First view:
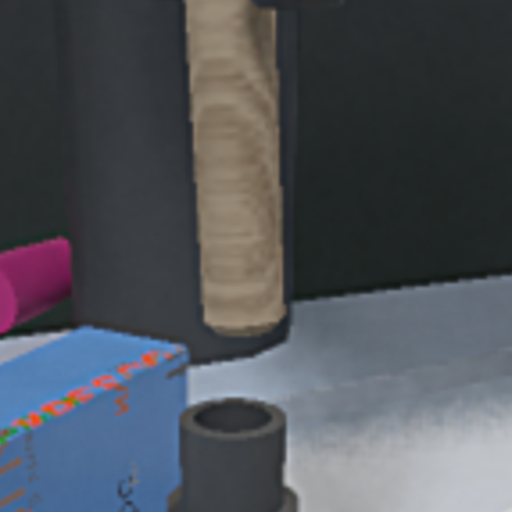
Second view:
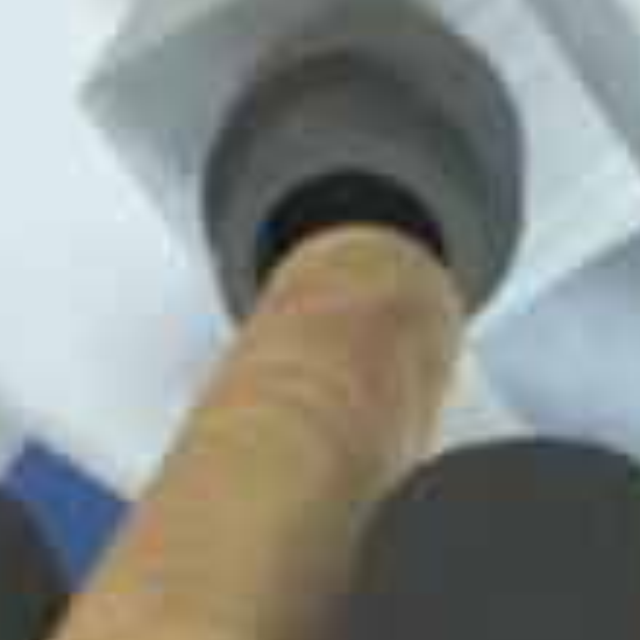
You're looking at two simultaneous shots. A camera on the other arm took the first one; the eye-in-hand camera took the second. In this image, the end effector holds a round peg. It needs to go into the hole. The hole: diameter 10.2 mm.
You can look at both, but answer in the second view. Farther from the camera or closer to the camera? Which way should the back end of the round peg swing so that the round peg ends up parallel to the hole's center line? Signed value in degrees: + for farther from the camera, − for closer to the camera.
-1
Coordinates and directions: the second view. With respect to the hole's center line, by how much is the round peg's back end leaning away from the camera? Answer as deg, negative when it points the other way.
+1
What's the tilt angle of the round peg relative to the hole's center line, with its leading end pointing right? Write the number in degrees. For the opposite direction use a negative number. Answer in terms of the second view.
+5
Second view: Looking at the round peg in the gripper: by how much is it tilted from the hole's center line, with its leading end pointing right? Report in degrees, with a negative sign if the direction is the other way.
+5
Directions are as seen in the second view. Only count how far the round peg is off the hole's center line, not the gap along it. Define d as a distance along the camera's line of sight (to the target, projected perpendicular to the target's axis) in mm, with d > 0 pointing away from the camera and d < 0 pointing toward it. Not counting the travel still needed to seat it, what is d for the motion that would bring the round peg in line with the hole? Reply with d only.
1.0
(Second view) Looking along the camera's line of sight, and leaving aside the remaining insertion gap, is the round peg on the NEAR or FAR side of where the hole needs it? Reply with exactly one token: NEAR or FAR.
NEAR
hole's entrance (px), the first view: (232, 417)
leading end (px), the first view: (244, 329)
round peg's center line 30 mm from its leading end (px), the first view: (232, 67)
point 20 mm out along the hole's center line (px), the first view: (232, 263)
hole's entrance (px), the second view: (350, 264)
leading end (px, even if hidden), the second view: (367, 316)
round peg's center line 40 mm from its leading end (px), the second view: (213, 635)
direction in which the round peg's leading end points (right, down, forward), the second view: [0.01, -0.25, 0.97]
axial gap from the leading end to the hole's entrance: 12.0 mm
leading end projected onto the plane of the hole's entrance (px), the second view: (380, 250)
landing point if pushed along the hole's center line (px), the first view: (243, 420)
